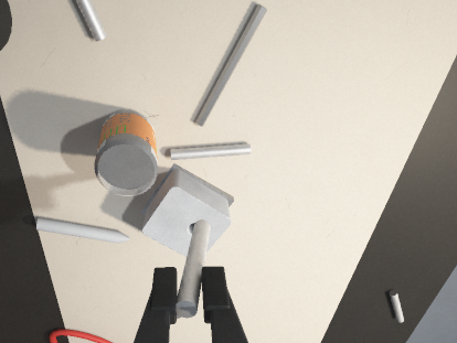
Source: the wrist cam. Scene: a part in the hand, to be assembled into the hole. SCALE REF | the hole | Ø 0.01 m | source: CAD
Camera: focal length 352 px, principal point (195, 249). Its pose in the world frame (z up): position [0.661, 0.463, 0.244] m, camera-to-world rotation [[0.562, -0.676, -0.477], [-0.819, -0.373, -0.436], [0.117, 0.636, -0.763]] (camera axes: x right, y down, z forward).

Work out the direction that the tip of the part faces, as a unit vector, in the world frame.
[0.02, -0.26, -0.97]
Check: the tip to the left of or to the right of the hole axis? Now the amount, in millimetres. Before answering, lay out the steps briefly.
Tip at (202, 226), hole at (195, 229)
Gap along the axis ≈ 79.1 mm
Pushed straight in, it lands at (199, 163)
Its miss has a component of 6.0 px to the right
Scale that way ≈ 1.43 px/mm
Offset = 6.0 / 1.43 = 4.2 mm
Answer: right, 4.2 mm
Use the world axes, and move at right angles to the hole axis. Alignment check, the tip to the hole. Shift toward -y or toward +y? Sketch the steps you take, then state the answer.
Move to the right ≈ -4.2 mm, along [0.58, -0.81, 0.11]
Move away from the viewer ≈ 51.4 mm, along [-0.81, -0.58, 0.08]
y: -4.2 × -0.81 + 51.4 × -0.58 = -26.4 mm
Answer: -y
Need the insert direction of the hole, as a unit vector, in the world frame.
[0.00, -0.13, -0.99]
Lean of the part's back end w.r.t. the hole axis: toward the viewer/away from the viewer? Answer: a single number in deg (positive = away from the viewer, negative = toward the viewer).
-3
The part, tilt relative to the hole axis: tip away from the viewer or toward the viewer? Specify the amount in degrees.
away, 3°
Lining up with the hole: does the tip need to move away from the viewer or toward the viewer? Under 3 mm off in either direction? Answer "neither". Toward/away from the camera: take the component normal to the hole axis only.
away
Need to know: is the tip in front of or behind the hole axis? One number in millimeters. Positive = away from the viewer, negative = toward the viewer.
-51.4
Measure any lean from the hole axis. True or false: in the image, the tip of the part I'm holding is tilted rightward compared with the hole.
True
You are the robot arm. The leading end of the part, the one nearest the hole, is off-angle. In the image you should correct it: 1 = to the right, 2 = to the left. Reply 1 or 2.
2
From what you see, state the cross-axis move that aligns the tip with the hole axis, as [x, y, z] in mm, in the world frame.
[-44.3, -26.2, 3.5]
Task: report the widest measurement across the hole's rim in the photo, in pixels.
13 px
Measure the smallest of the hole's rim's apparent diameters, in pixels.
11 px
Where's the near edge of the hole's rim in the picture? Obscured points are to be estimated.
(194, 223)
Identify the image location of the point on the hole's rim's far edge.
(195, 235)
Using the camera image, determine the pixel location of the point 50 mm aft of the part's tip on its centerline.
(189, 293)
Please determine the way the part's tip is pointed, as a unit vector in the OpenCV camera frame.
[0.11, -0.53, 0.84]
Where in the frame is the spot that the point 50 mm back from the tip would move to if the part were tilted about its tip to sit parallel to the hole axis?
(205, 300)
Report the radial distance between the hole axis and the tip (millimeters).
51.6 mm
